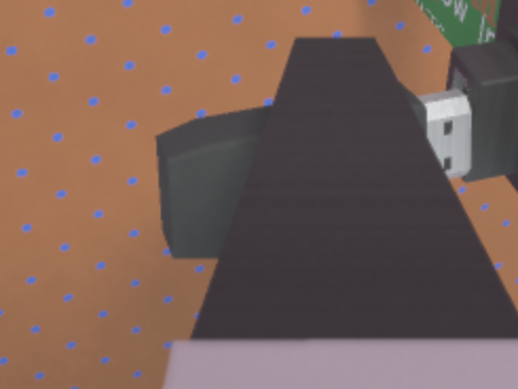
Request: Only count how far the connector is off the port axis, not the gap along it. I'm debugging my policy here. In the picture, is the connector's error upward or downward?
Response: Downward
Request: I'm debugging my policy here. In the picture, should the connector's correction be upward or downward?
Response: Upward
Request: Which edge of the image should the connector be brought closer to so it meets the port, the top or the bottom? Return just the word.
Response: top
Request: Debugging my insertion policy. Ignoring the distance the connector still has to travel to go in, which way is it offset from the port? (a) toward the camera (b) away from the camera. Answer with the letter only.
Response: a
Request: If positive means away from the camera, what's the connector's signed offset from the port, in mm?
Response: -1.9 mm
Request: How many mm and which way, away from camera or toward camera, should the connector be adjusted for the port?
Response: 1.9 mm away from the camera.
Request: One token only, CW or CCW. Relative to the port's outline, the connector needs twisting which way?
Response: CW
